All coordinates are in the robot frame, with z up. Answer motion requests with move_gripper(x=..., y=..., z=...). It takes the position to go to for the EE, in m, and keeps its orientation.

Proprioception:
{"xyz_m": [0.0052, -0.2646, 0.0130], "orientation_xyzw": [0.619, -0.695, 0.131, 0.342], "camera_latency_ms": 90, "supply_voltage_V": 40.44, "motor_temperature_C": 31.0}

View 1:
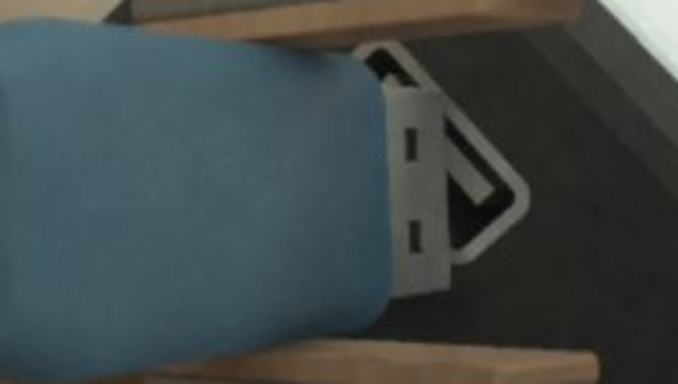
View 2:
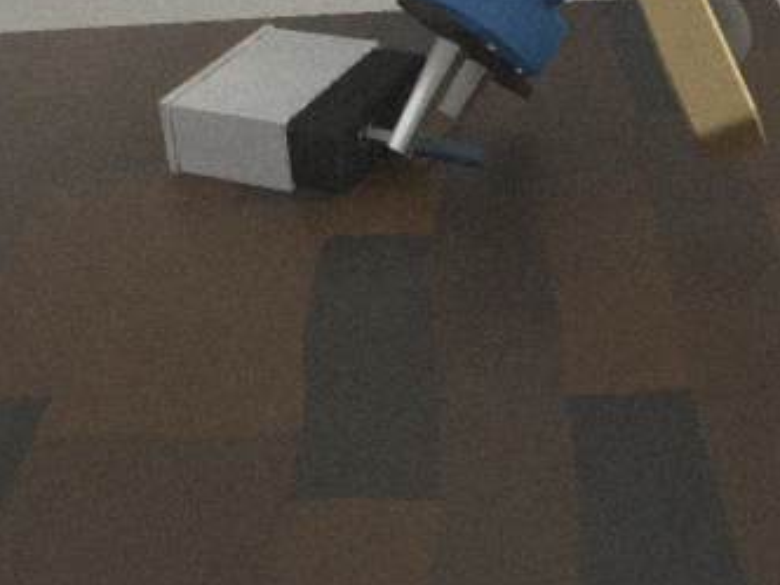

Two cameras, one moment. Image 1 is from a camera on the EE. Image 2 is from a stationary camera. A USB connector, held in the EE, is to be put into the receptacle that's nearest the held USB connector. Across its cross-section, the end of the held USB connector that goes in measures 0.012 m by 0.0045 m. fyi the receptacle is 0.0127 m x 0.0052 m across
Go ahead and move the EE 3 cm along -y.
move_gripper(x=0.0052, y=-0.2946, z=0.0130)
